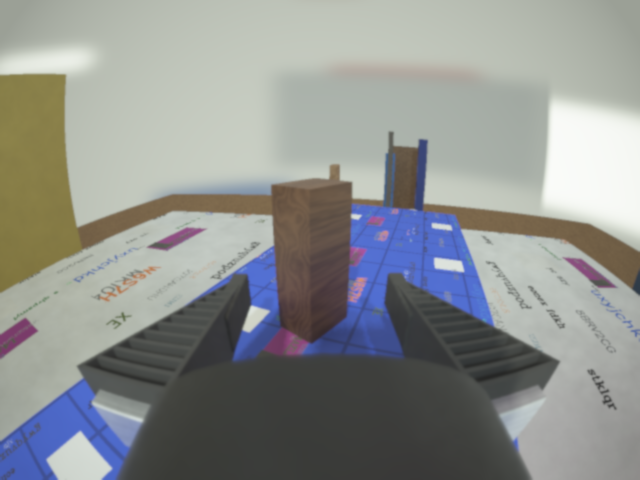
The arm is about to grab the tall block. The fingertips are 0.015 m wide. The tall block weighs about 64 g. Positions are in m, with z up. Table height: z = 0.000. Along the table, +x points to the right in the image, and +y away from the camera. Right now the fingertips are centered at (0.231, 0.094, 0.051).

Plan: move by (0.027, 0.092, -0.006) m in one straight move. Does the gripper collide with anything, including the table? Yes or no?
Yes
